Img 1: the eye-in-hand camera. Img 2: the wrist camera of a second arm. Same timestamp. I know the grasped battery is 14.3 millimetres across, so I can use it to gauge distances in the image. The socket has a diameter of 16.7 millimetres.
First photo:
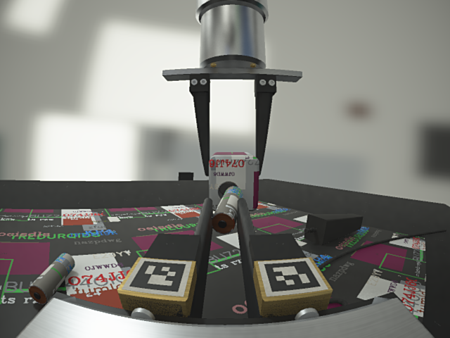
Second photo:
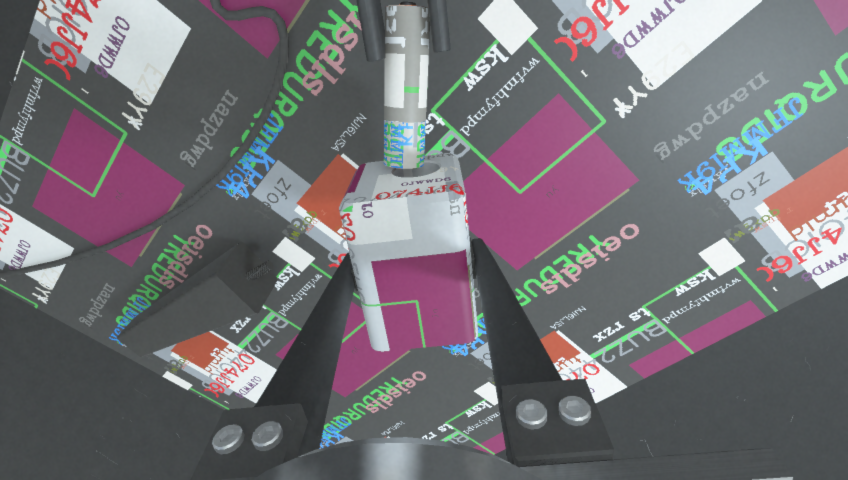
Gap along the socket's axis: 1 mm
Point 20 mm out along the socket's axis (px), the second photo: (408, 111)
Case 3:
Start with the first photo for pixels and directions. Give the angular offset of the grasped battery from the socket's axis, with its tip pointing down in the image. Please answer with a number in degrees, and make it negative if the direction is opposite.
-5
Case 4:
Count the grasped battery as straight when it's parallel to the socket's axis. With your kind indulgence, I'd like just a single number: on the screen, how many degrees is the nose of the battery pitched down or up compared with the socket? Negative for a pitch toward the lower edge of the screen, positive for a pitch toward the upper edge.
+5°
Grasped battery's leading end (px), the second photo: (403, 164)
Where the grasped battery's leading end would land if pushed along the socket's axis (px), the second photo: (404, 168)
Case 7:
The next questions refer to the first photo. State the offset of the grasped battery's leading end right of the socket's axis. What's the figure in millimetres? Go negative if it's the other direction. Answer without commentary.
+4
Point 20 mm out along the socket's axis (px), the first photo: (228, 199)
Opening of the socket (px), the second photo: (416, 168)
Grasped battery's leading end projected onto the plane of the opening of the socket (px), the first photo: (234, 194)
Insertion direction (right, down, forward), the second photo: [0.13, 0.88, 0.45]
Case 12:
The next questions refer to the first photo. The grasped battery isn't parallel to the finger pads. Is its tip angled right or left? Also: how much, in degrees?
Right, 10°
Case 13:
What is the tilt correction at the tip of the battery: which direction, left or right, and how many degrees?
Left, 10°
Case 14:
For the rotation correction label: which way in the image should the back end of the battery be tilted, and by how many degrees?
Right, 10°
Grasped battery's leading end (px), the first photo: (234, 194)
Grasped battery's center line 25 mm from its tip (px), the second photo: (405, 91)
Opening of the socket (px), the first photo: (228, 192)
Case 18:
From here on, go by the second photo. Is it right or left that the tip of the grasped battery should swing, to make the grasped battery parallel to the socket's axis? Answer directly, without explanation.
Right
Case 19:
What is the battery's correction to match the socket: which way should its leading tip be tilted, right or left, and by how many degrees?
Right, 10 degrees
